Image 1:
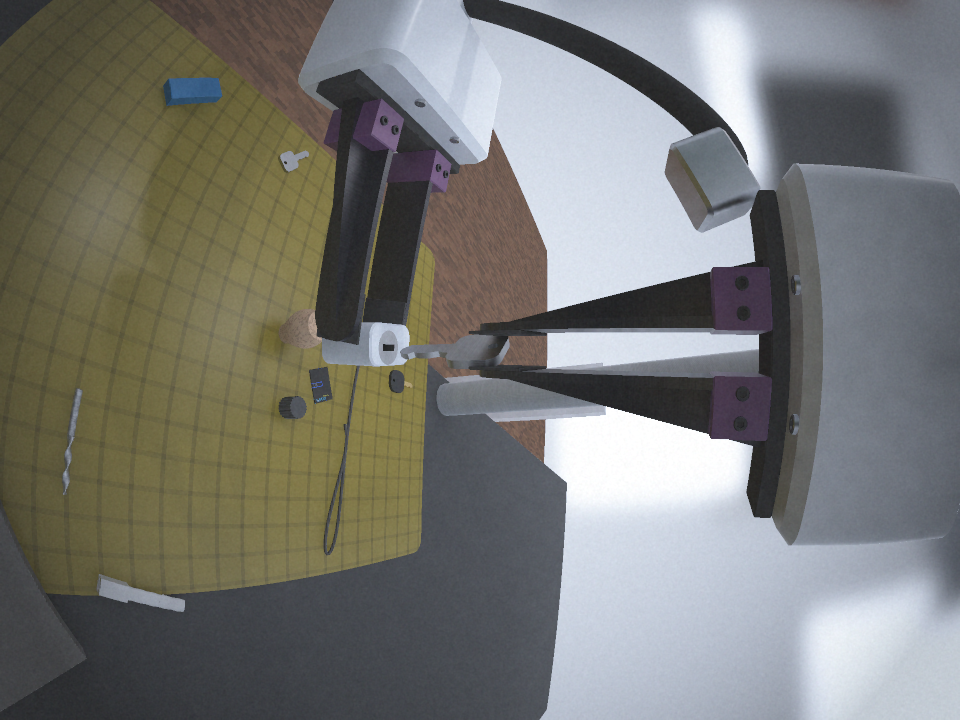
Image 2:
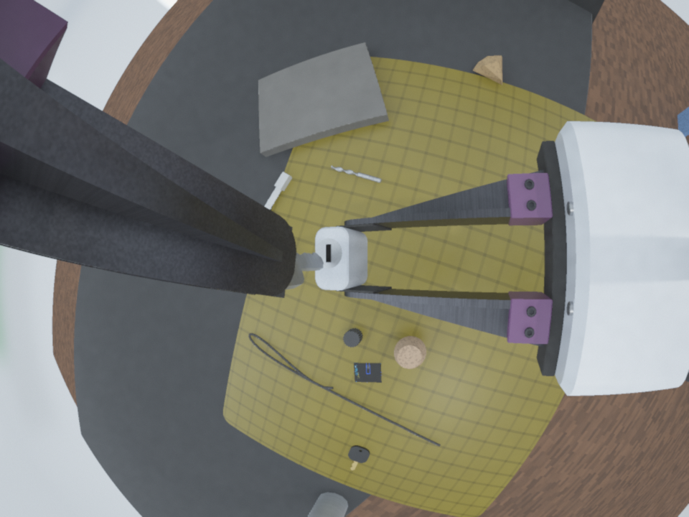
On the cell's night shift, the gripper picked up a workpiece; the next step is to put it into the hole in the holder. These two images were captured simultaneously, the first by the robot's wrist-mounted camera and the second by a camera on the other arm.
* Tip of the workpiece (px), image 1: (401, 352)
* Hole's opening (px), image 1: (388, 347)
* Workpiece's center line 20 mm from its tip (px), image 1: (445, 351)
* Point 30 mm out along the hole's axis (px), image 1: (455, 349)
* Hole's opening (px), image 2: (328, 253)
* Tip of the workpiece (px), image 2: (320, 261)
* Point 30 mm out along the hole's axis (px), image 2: (290, 251)
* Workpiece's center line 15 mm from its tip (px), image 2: (303, 260)
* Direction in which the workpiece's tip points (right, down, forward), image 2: [0.36, 0.02, 0.93]
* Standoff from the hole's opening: 4 mm
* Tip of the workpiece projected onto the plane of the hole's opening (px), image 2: (324, 261)
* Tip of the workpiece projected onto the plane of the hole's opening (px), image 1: (393, 352)
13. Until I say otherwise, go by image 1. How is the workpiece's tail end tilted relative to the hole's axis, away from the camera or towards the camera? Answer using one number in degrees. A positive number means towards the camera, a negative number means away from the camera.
+1
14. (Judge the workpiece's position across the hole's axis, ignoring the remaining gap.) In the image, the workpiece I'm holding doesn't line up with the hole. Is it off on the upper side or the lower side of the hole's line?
lower
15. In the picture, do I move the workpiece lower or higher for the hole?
Move it higher in the picture.
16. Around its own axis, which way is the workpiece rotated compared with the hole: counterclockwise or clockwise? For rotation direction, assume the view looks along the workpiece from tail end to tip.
Counterclockwise
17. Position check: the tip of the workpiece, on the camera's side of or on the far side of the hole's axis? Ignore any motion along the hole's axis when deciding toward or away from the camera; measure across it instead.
Far side
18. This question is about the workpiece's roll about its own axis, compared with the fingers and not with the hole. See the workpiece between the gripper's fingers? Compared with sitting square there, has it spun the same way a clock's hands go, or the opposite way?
It has spun the opposite way to a clock's hands, by 28°.
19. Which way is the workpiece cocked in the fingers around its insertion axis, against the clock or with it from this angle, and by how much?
Against the clock, 28°
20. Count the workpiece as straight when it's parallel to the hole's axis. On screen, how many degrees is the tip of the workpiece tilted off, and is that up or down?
3°, down
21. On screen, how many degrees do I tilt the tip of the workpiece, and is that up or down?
3°, up
